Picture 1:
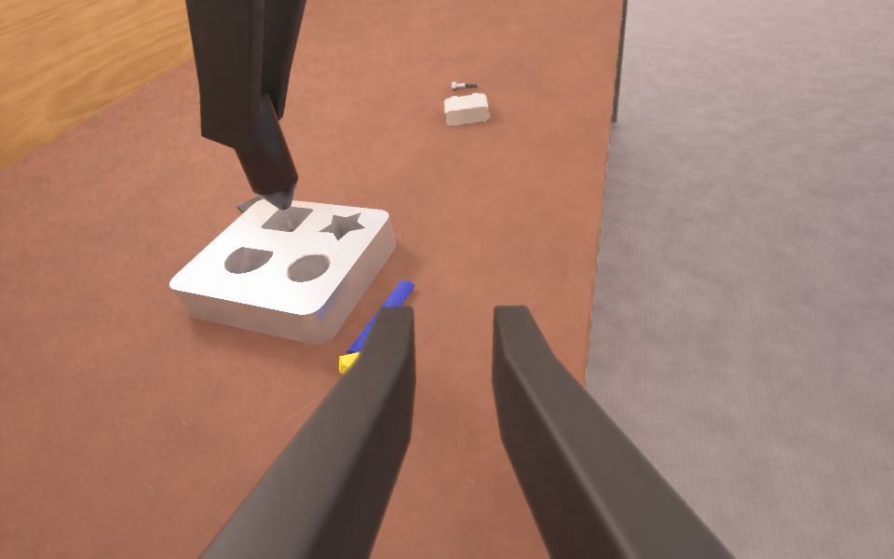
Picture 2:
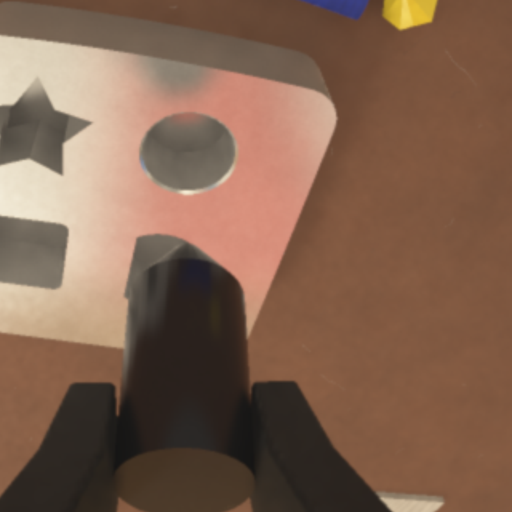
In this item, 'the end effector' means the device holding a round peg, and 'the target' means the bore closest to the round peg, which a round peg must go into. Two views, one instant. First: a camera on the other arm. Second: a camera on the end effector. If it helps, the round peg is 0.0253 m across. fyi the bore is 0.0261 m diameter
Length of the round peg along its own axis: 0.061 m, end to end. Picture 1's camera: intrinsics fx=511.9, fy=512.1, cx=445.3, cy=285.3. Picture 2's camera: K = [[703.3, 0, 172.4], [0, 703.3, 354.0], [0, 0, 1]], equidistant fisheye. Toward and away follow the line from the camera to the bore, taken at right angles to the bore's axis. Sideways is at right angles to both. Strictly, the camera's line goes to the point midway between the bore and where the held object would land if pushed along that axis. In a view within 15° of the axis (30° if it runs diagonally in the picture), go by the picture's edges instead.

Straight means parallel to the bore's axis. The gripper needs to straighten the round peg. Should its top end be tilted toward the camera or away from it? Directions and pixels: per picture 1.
toward
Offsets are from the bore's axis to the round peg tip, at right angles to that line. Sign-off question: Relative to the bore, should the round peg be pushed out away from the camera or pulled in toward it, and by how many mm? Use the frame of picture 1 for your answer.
In toward the camera, 1.1 mm
